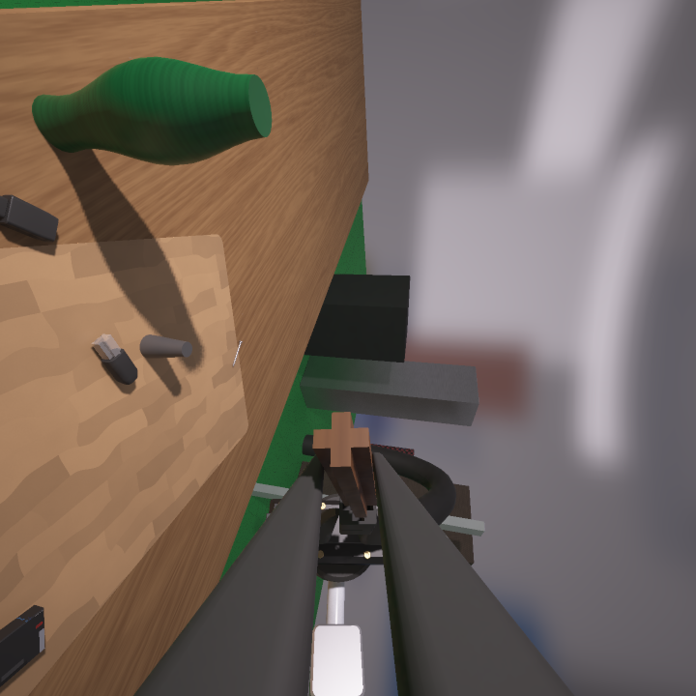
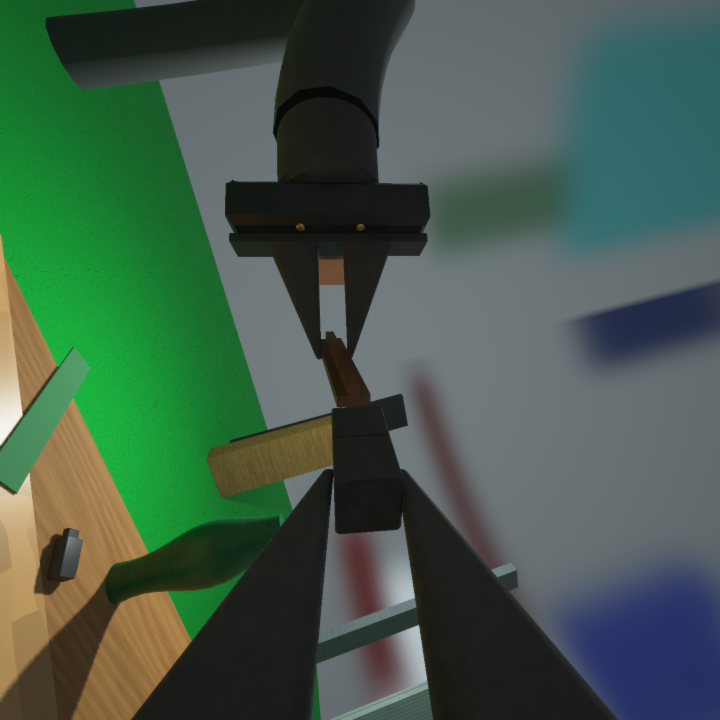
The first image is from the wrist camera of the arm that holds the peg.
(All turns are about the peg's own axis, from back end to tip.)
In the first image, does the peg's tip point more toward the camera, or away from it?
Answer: away
